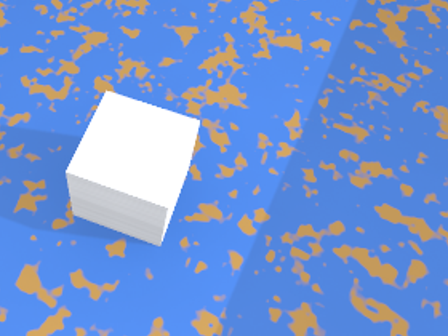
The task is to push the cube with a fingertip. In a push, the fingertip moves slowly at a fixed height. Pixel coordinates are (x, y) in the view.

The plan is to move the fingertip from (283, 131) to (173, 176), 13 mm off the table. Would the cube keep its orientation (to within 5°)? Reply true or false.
true
